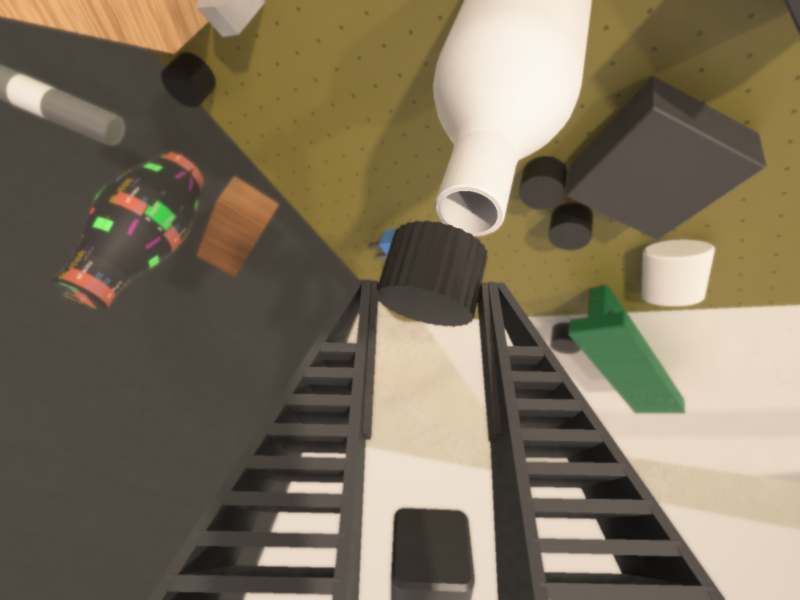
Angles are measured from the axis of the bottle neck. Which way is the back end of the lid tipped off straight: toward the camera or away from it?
The back end is tipped away from the camera.
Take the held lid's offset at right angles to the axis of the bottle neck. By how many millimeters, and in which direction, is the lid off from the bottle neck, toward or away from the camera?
5.6 mm away from the camera
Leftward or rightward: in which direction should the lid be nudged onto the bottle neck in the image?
Rightward
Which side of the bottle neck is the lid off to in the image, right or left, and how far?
Left, 4.2 mm
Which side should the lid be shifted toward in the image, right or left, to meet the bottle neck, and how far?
Right, 4.2 mm
